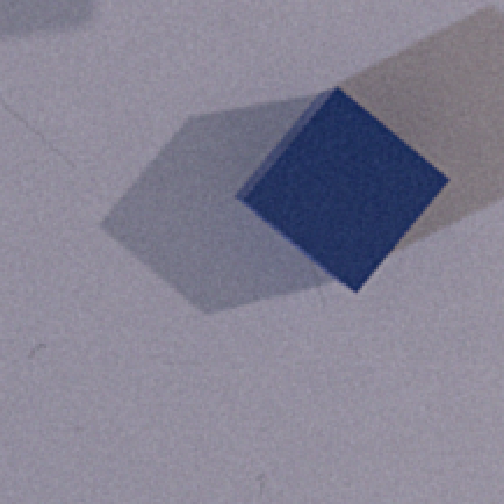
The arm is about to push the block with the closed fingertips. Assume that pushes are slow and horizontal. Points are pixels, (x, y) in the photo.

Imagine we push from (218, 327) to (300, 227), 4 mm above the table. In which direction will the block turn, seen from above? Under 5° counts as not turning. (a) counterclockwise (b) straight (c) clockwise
b

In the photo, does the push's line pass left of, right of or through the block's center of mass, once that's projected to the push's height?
Through it

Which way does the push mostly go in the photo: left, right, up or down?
up
